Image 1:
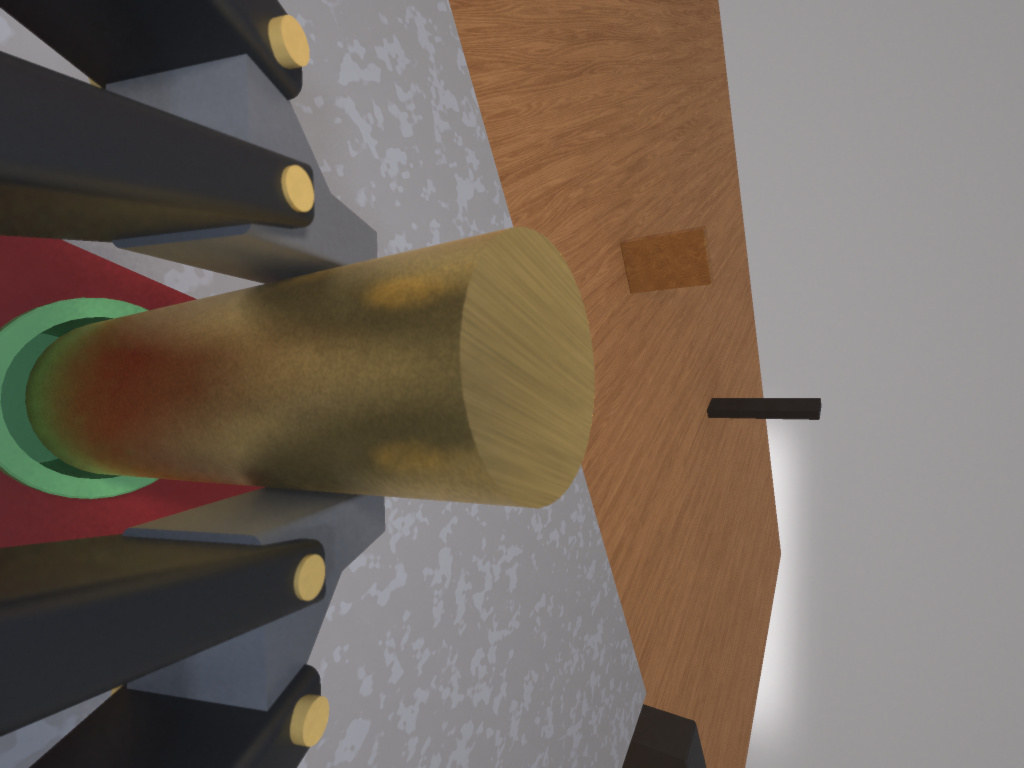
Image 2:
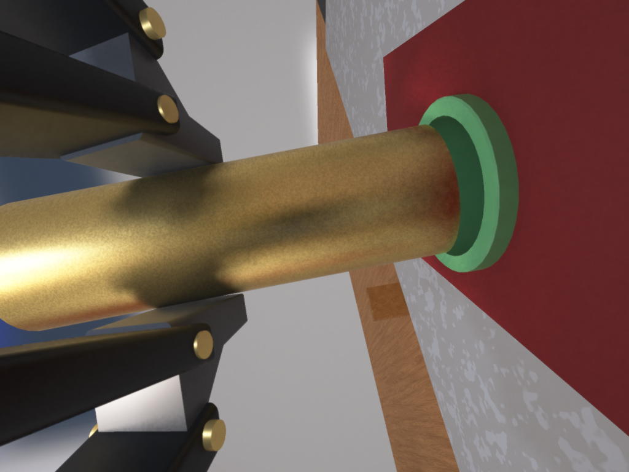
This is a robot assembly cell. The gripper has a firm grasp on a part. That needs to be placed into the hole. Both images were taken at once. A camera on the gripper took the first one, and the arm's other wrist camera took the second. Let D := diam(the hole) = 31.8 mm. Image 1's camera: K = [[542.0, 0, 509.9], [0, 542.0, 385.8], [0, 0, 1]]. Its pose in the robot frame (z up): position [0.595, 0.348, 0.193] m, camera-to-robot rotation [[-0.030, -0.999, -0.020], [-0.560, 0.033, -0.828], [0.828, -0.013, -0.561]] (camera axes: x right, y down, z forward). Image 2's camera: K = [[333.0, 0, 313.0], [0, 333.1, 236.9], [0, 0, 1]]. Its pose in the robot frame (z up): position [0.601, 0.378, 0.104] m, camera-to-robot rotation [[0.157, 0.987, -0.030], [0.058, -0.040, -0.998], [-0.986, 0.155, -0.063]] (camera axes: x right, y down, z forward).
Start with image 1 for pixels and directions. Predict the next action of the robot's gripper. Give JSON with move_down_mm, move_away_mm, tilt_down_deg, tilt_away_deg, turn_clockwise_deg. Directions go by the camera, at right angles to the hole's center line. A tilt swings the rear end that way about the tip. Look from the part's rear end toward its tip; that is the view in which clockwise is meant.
{"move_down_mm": 0.0, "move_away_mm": -1.4, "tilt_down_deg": 2, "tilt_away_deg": -3, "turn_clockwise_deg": 0}
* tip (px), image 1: [122, 397]
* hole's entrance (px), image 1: [108, 397]
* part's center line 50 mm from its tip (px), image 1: [286, 385]
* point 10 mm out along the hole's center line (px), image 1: [130, 397]
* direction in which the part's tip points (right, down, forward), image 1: [-0.86, 0.05, 0.51]
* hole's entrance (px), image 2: [443, 188]
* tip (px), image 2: [429, 190]
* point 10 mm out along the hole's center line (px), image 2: [401, 194]
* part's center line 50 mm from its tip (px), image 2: [219, 230]
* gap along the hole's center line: 2.8 mm
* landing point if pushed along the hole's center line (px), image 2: [440, 188]
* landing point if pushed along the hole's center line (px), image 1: [116, 397]
